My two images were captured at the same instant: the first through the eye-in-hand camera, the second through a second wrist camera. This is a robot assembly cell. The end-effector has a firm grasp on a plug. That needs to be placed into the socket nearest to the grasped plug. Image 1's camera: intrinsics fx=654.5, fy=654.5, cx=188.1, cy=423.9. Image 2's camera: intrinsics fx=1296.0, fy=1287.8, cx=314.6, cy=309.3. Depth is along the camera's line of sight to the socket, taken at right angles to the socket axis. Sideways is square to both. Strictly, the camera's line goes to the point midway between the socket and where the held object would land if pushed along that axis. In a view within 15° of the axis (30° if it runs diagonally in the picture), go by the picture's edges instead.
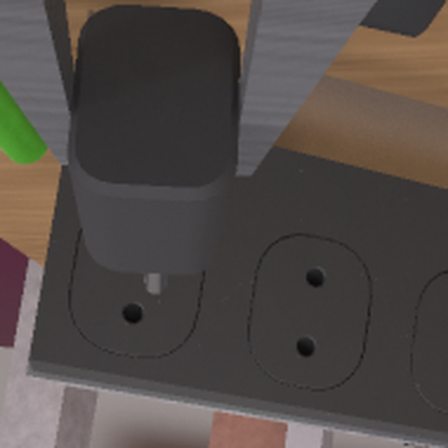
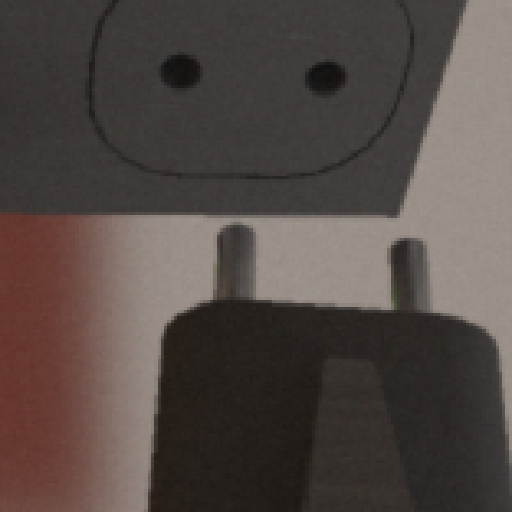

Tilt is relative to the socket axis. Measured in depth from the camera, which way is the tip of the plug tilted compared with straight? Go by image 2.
Toward the camera

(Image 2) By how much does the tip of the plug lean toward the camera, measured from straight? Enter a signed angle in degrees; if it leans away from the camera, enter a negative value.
4.7°

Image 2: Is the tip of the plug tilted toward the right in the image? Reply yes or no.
yes

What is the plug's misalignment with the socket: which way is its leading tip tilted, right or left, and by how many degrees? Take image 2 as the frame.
Right, 14.0 degrees

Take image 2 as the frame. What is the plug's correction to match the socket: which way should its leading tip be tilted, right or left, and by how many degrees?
Left, 14.0 degrees

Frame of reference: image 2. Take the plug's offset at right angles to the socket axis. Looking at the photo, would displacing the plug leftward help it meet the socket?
Yes

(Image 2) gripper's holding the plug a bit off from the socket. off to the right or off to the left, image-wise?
to the right

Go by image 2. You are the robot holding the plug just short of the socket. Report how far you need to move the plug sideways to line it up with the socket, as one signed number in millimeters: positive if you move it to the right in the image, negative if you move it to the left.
-1.8 mm

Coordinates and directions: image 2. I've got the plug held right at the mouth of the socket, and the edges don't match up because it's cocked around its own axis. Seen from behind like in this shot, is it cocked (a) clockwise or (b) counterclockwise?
b

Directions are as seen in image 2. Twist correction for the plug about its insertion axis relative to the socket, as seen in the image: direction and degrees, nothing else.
clockwise 5.2°

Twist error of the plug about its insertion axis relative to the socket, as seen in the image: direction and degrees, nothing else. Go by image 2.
counterclockwise 5.2°
